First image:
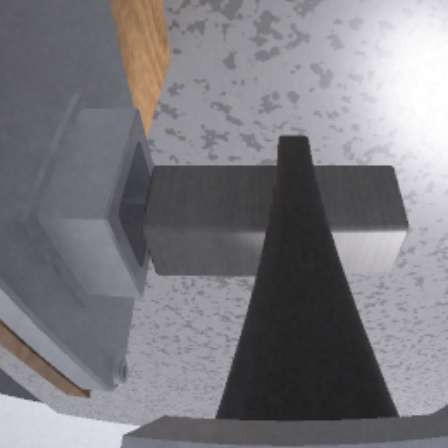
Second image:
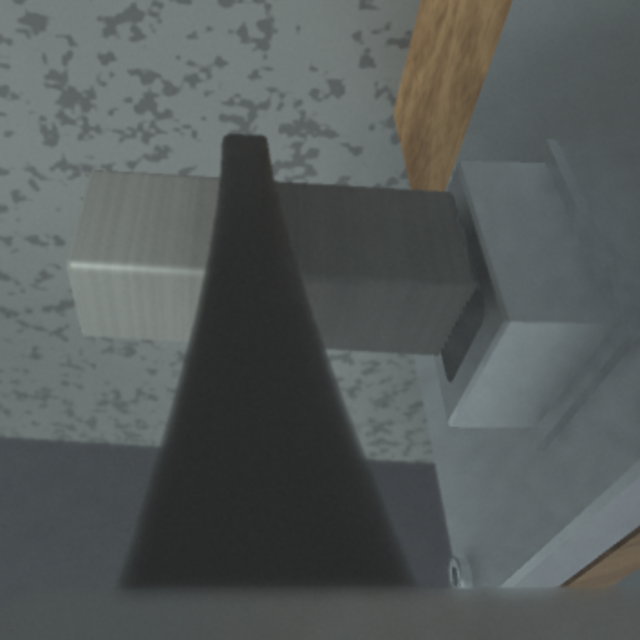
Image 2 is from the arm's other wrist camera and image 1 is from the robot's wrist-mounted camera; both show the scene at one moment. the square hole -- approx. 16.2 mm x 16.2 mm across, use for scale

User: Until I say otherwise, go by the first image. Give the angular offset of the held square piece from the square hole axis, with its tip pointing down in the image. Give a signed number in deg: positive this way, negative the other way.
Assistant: 1

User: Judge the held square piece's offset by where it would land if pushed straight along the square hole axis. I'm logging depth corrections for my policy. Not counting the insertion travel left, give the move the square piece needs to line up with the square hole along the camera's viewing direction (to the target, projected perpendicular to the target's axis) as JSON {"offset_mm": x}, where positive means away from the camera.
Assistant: {"offset_mm": -3.3}

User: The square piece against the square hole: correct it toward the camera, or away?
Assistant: toward the camera

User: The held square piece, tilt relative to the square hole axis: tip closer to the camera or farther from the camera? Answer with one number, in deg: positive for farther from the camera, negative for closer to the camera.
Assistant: -2

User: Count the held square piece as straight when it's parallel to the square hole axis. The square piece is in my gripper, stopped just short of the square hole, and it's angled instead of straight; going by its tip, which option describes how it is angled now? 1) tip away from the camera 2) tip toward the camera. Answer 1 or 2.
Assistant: 2
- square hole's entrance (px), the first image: [139, 205]
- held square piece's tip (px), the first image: [154, 221]
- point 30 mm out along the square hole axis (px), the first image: [320, 207]
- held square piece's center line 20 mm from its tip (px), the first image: [269, 221]
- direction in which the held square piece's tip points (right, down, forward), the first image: [-1.00, 0.00, -0.08]
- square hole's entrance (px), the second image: [451, 294]
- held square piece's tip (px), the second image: [447, 274]
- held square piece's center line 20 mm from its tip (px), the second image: [275, 264]
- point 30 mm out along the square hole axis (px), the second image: [203, 290]
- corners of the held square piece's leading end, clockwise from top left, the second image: [453, 193], [475, 288], [440, 354], [424, 263]
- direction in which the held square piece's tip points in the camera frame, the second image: [1.00, 0.06, 0.02]
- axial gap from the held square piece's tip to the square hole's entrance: 1.7 mm
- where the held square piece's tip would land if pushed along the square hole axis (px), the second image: [461, 274]
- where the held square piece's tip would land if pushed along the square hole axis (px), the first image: [144, 220]
